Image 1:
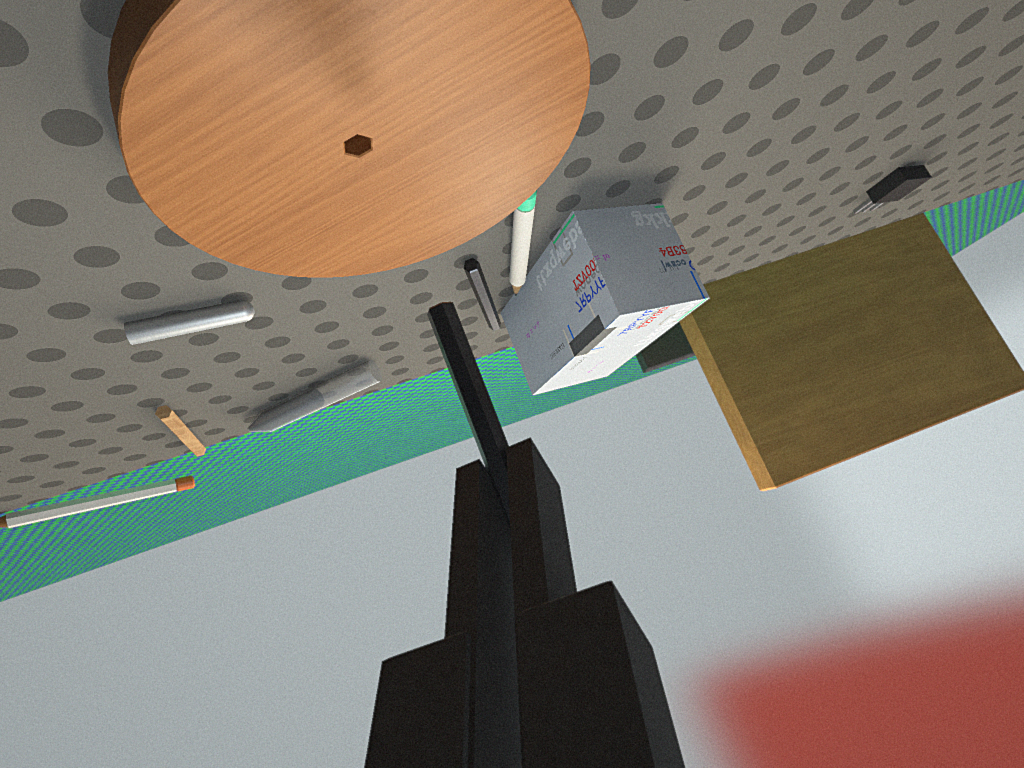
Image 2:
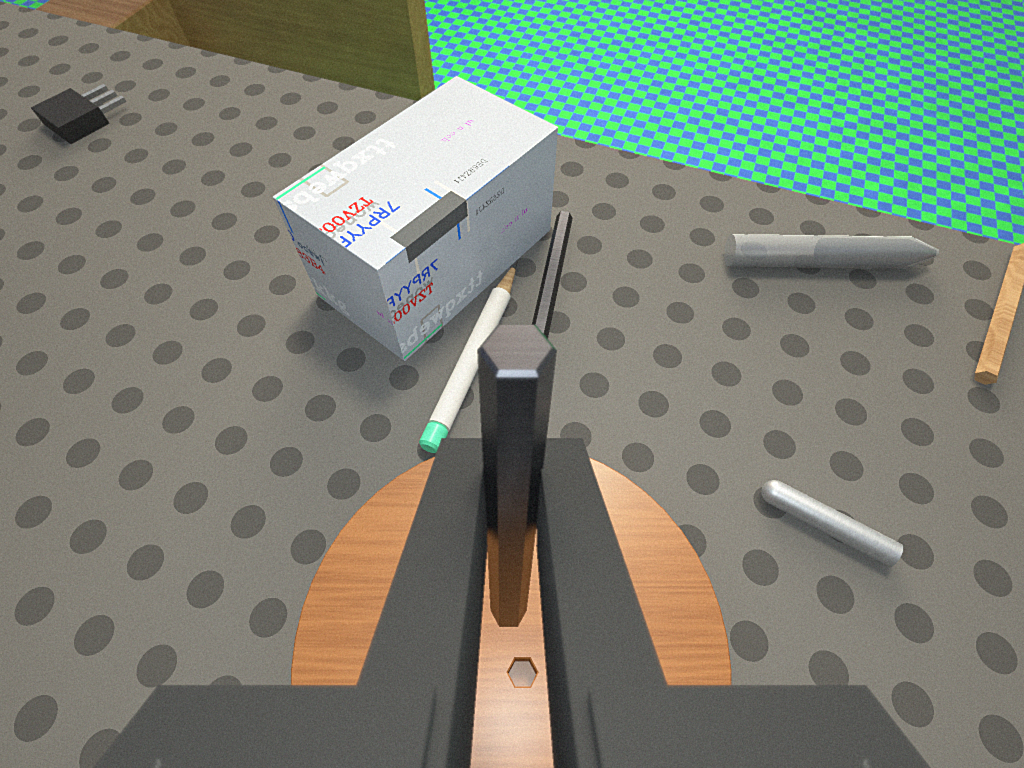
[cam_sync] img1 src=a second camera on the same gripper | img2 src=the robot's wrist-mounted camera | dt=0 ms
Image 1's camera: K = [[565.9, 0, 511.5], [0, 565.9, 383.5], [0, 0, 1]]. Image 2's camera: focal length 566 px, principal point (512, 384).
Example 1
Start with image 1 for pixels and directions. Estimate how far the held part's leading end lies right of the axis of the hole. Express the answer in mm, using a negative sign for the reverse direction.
5.6

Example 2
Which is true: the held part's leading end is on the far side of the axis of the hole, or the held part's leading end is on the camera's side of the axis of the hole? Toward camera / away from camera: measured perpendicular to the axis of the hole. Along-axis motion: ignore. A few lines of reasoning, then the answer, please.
Tip at (439, 306), hole at (358, 146)
Gap along the axis ≈ 44.4 mm
Pushed straight in, it lands at (385, 156)
Its miss has a component of 17.3 px away from the camera
Scale that way ≈ 2.79 px/mm
Offset = 17.3 / 2.79 = 6.2 mm
Final answer: Far side

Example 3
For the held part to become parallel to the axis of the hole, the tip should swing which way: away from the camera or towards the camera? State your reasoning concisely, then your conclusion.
Tip at (439, 306)
30 mm back along its center line: (484, 424)
If it were straight, that would be at (481, 423)
The difference has a component of 3.3 px away from the camera
At about 0.89 px/mm, that's 3.3 / 0.89 = 3.7 mm
Its rear end leans asin(3.7 / 30) = 7° that way, so its tip points towards the camera
Final answer: Away

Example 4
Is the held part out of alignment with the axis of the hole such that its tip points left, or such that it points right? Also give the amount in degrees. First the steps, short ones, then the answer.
Tip at (439, 306)
30 mm back along its center line: (484, 424)
If it were straight, that would be at (481, 423)
The difference has a component of 3.3 px right
At about 4.4 px/mm, that's 3.3 / 4.4 = 0.7 mm
Its rear end leans asin(0.7 / 30) = 1° that way, so its tip points left
Final answer: 1° left

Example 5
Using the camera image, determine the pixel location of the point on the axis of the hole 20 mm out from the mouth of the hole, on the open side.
(381, 214)

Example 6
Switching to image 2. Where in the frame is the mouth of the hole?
(522, 672)

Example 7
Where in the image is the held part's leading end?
(508, 611)

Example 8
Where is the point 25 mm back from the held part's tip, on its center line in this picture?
(510, 564)

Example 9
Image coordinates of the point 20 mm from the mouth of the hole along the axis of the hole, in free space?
(524, 665)

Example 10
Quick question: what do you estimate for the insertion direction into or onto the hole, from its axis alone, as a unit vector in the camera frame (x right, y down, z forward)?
[0.00, 0.51, 0.86]

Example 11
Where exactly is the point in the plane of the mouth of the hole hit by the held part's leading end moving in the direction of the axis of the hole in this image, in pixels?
(509, 639)

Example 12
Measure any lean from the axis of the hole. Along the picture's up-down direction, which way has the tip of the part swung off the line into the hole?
Downward

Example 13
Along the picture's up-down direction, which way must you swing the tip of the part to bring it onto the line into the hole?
Upward

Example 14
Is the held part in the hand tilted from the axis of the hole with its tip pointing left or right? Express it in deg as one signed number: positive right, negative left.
-1
